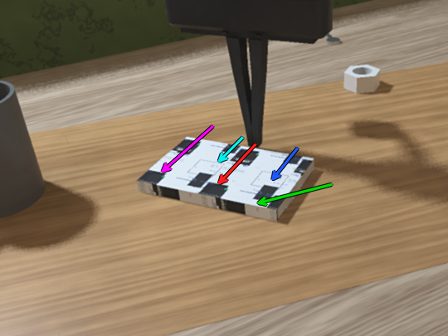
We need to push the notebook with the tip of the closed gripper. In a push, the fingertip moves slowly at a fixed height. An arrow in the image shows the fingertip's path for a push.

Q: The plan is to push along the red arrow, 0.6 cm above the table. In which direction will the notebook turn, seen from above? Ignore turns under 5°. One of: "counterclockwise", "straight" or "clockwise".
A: straight
